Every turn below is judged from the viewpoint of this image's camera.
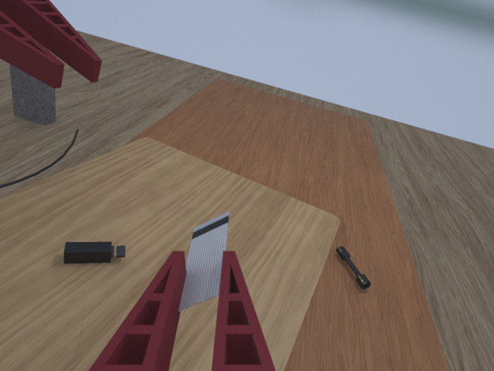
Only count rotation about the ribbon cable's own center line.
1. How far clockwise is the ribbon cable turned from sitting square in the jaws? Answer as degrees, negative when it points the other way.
-30
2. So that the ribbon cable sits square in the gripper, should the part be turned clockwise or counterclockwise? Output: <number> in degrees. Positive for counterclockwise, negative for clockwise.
-30
